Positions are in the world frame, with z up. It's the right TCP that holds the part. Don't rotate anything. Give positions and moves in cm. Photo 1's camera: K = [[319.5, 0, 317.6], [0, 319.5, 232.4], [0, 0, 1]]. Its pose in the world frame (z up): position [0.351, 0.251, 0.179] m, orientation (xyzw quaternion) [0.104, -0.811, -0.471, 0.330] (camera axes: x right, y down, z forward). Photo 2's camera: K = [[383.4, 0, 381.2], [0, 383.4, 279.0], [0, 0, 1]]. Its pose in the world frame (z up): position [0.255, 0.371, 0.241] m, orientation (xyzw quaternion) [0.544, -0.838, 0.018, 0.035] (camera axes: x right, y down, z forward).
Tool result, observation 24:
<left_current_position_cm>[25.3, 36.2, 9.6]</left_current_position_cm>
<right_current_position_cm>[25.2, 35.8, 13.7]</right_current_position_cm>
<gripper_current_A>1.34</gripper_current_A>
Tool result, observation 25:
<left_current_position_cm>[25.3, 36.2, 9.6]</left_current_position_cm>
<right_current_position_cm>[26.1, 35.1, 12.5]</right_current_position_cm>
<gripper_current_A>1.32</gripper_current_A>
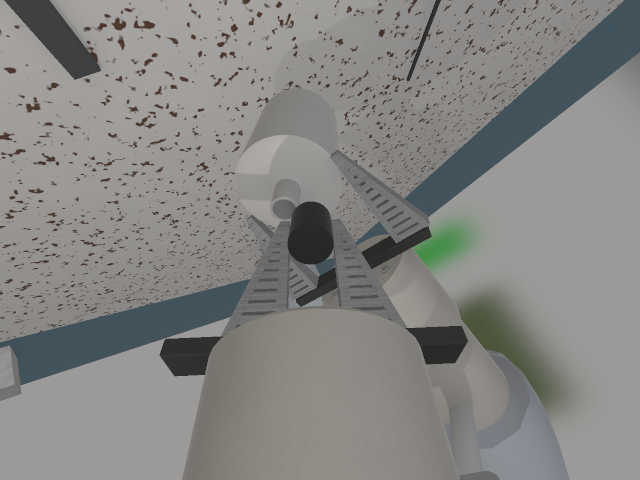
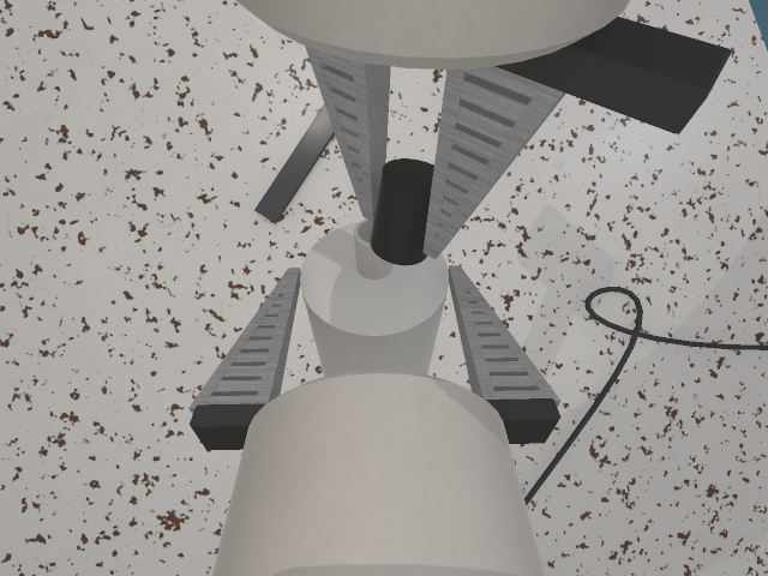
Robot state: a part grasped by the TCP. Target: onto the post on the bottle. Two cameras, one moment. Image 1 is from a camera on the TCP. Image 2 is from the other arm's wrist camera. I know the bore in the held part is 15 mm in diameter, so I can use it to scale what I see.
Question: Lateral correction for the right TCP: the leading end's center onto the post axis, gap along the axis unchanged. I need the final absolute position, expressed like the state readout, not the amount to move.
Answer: [27.1, 35.5, 11.8]

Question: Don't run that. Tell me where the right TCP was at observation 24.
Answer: [25.2, 35.8, 13.7]

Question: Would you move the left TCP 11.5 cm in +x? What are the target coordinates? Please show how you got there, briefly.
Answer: Now at [25.3, 36.2, 9.6]
Move by [11.5, 0.0, 0.0]
x: 25.3 + 11.5 = 36.8
y: 36.2 + 0.0 = 36.2
z: 9.6 + 0.0 = 9.6
=> [36.8, 36.2, 9.6]
